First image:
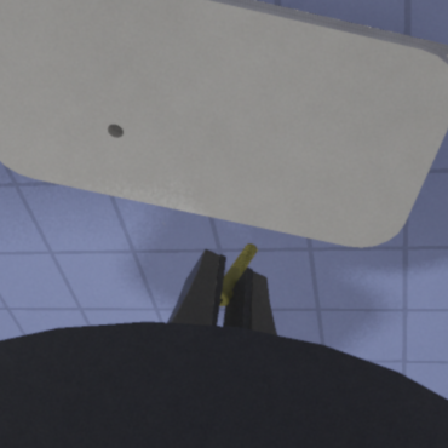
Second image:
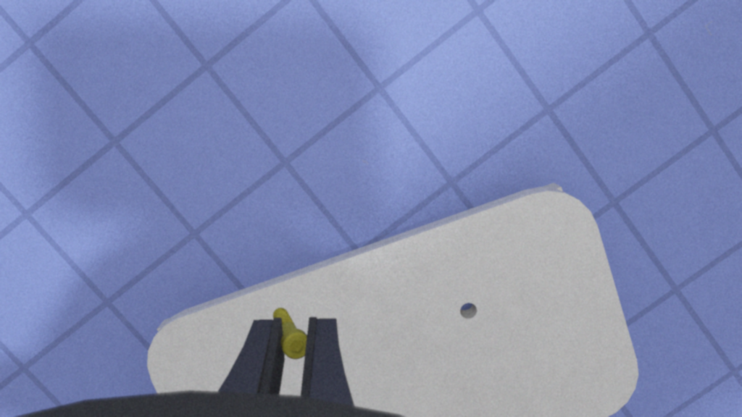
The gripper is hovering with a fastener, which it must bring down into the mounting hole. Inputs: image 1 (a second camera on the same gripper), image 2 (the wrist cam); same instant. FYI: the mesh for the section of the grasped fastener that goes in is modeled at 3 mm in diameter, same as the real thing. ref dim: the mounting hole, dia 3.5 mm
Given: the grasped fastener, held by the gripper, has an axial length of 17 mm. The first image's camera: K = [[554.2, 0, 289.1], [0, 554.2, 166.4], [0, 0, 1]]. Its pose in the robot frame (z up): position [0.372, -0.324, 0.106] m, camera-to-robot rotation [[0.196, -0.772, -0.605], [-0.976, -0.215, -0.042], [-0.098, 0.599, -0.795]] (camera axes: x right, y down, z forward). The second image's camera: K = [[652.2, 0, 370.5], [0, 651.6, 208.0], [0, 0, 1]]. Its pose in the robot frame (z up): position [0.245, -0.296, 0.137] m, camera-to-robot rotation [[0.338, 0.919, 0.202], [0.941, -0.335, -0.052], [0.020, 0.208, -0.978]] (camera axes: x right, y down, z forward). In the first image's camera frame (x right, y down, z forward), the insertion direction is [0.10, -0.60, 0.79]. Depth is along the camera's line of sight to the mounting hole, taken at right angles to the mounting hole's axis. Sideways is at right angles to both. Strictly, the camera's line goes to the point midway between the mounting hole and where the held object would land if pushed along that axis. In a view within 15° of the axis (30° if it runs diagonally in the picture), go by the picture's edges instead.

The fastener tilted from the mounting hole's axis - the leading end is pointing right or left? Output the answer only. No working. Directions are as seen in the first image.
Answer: right
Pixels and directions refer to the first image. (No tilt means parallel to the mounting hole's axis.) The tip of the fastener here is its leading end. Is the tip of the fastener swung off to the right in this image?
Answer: Yes.
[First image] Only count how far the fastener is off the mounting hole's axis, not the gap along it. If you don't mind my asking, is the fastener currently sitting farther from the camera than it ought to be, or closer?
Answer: farther
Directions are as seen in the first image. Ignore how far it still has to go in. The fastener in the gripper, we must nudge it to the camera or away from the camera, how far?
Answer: To the camera, 9 mm.
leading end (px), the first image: (251, 248)
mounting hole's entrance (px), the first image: (115, 130)
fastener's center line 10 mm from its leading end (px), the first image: (232, 276)
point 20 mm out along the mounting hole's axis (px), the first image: (78, 189)
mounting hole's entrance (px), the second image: (468, 310)
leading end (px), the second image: (280, 314)
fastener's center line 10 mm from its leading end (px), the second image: (289, 332)
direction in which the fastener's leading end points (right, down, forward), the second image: [-0.30, -0.16, 0.94]
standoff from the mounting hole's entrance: 10 mm
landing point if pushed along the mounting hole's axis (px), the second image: (285, 296)
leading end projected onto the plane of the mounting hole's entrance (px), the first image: (258, 217)
